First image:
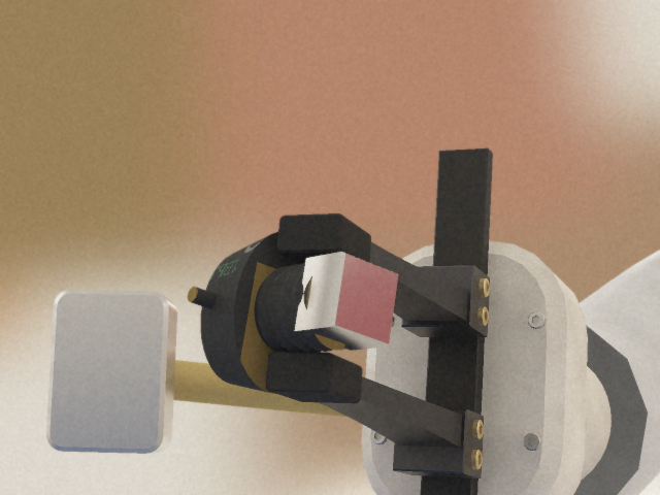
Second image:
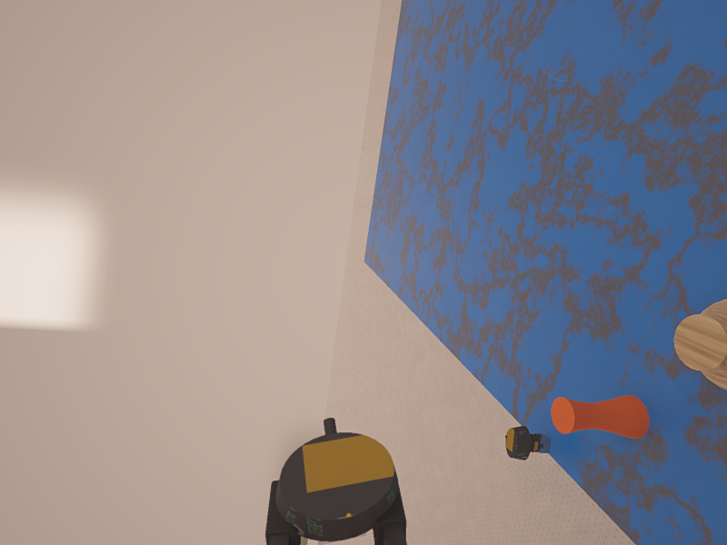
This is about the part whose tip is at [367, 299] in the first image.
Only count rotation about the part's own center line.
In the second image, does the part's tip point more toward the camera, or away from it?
Away
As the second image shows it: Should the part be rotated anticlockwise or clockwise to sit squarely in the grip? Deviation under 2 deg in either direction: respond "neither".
Clockwise
